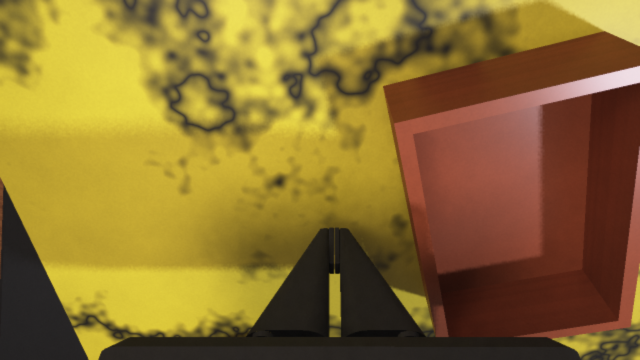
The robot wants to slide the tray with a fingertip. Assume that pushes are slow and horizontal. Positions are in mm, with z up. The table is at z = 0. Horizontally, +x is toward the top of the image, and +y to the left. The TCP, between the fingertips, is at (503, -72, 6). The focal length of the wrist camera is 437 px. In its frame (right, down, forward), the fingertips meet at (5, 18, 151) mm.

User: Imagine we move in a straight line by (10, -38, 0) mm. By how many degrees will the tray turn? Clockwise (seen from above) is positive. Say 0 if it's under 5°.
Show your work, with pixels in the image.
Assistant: The push goes from (334, 232) to (450, 210).
In the image, it goes mostly right.
The center of mass is at (508, 205). Projected to the push's height, it's at (504, 199).
The push's line passes through the center of mass.
Pushing right, through the center of mass, slides it with almost no turn.
Answer: 0

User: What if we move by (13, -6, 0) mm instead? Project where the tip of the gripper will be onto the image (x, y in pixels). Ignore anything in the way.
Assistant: (352, 201)

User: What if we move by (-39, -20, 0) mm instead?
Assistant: (383, 312)
